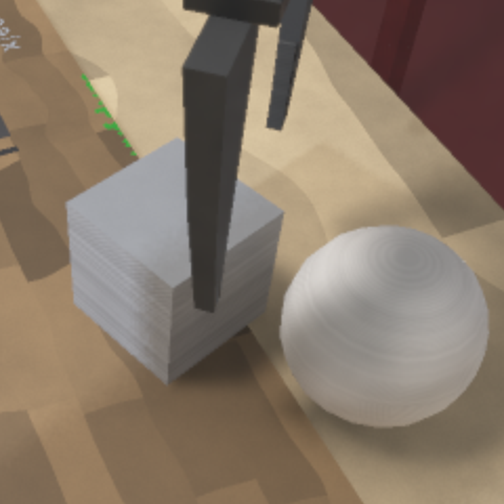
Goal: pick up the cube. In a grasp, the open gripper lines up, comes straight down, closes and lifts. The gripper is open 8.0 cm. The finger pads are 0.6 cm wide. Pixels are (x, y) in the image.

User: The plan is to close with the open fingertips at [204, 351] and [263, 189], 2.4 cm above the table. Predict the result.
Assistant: It slips out as the fingers close.
